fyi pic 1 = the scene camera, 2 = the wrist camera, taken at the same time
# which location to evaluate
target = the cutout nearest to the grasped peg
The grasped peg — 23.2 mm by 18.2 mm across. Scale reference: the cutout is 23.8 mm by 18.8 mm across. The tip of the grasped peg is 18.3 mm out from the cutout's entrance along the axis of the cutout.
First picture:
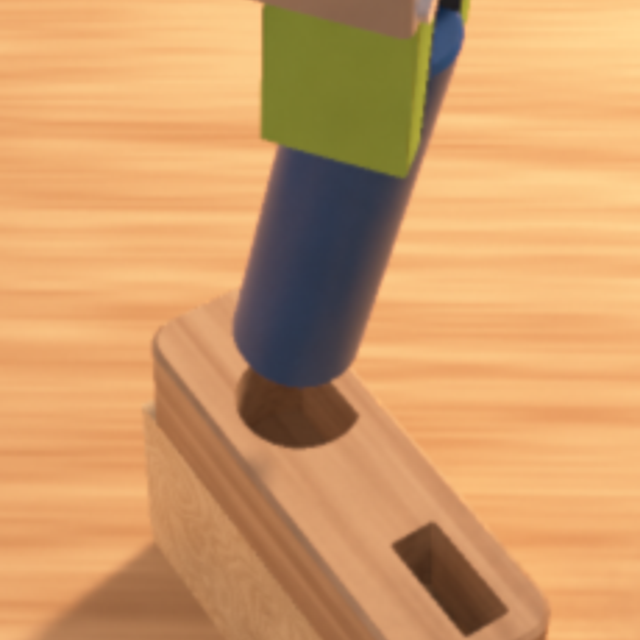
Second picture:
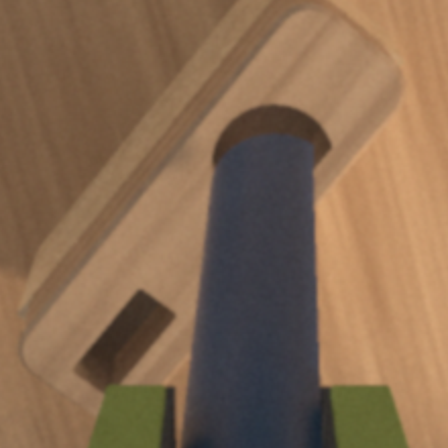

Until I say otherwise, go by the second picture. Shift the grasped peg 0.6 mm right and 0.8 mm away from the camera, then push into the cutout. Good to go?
No. Tilt the grasped peg's rear end 6° right and 10° toward the camera, pivoting on its tip. Twist it 39° clockwise, as seen from its rear end. Then make that move, and push it straight in.
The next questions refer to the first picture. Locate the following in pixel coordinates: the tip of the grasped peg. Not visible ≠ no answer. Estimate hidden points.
(295, 335)
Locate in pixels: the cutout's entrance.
(299, 396)
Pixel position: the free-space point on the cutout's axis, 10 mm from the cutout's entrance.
(299, 362)
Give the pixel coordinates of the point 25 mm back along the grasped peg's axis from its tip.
(319, 256)
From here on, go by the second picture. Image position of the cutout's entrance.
(273, 164)
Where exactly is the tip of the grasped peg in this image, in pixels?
(274, 189)
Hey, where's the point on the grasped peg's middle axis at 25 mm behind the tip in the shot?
(273, 260)
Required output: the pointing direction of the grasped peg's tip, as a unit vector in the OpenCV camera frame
[0.03, -0.44, 0.90]
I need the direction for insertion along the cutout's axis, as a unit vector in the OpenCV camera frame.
[-0.04, -0.27, 0.96]
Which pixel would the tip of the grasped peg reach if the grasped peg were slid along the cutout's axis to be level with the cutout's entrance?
(269, 161)
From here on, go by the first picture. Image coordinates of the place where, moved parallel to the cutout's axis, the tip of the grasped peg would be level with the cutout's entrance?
(294, 399)
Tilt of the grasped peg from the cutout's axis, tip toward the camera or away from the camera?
away
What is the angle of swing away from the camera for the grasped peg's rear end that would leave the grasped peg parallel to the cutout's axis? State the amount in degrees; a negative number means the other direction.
7
